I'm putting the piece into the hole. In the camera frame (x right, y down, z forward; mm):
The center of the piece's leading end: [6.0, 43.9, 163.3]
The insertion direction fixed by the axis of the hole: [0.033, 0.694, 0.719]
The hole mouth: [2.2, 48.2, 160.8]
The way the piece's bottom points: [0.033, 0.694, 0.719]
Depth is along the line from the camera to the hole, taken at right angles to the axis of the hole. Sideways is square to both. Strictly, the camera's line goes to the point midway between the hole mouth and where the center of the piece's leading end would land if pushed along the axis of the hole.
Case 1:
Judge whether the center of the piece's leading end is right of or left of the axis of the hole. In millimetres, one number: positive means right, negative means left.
4
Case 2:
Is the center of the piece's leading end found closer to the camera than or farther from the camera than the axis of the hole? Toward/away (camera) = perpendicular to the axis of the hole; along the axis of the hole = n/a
Farther
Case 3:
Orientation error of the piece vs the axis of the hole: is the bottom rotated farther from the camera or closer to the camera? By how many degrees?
0°
